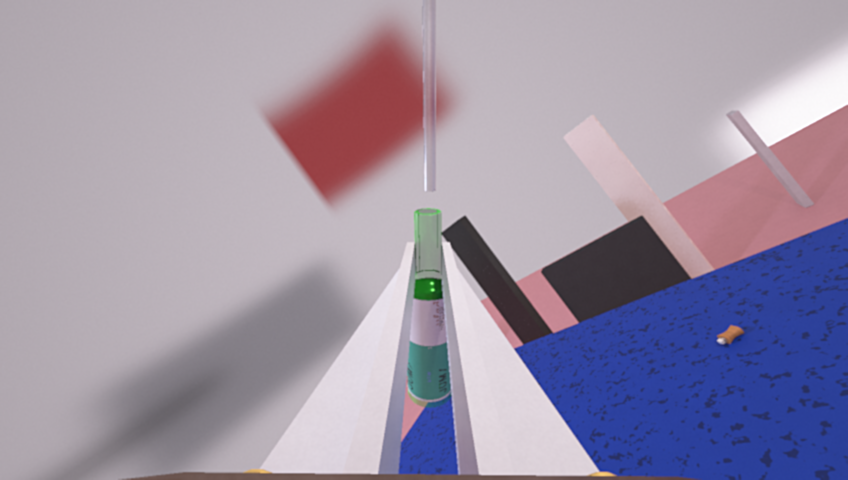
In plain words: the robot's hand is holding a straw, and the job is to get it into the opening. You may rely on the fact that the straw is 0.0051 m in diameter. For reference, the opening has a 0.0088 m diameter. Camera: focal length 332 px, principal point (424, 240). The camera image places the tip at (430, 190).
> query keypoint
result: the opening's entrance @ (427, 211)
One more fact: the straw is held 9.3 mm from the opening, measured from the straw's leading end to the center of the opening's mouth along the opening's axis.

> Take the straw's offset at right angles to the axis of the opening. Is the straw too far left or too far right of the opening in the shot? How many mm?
Right, 1.2 mm
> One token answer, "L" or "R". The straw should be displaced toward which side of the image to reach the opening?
L
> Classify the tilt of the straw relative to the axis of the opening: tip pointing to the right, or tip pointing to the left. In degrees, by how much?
0 deg
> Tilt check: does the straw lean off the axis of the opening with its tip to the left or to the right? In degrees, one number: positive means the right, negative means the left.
0
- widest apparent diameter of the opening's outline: 19 px
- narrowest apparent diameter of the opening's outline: 5 px
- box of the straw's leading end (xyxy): [424, 189, 435, 191]
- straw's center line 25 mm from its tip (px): (429, 131)
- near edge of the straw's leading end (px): (430, 191)
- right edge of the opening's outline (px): (437, 211)
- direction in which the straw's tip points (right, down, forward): [0.01, 0.95, 0.32]
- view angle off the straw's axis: 80 deg
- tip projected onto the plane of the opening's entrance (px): (430, 210)
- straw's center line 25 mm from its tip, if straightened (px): (429, 131)
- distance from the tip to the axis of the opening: 1.4 mm
